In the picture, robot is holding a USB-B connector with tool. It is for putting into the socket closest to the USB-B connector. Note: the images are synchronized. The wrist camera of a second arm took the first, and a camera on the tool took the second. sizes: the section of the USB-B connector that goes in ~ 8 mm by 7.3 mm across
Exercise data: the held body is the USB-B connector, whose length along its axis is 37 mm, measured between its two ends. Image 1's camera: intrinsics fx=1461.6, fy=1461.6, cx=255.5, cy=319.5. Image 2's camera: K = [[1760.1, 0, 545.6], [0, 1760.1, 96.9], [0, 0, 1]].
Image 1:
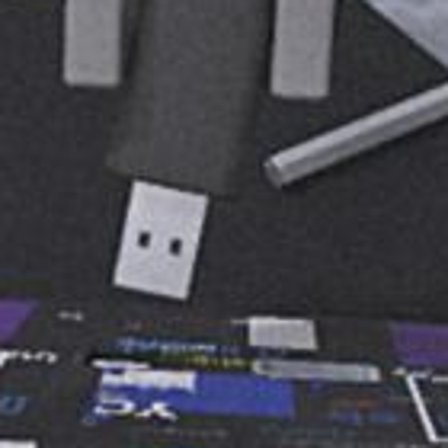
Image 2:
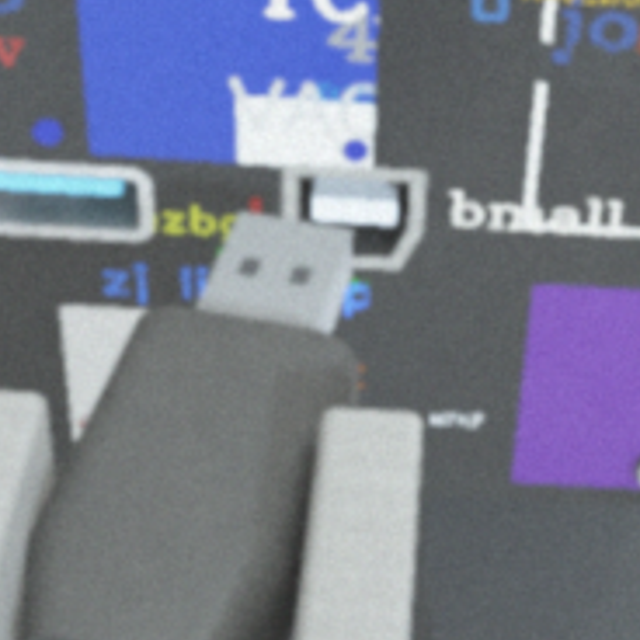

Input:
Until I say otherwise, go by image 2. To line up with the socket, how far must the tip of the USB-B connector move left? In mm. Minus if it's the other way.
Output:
-4
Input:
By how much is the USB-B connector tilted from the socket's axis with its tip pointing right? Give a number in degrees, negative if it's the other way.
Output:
+9
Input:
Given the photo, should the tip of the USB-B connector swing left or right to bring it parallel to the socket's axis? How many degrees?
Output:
Left, 9 degrees
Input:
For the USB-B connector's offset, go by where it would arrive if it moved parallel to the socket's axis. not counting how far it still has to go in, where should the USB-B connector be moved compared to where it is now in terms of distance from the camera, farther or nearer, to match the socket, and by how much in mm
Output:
farther, 4 mm
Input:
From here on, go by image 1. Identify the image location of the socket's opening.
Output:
x=121, y=358
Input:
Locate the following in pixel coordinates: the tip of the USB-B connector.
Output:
x=151, y=286
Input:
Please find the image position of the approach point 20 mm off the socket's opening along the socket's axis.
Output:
x=128, y=188
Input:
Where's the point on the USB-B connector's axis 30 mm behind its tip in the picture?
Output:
x=208, y=20
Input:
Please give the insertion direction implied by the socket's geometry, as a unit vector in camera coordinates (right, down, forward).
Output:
[-0.06, 0.98, 0.21]
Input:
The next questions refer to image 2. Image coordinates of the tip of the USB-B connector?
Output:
x=296, y=258
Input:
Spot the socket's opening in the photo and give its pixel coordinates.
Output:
x=353, y=217
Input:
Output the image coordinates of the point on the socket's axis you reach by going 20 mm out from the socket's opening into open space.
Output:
x=331, y=408
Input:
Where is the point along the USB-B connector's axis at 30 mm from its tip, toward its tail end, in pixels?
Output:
x=160, y=592
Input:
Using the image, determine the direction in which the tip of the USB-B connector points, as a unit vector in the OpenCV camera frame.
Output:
[0.15, -0.56, 0.81]
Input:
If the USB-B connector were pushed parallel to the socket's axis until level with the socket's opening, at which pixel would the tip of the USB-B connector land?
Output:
x=309, y=173
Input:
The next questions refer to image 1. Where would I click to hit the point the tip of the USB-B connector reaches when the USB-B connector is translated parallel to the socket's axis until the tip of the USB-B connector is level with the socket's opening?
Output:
x=148, y=369
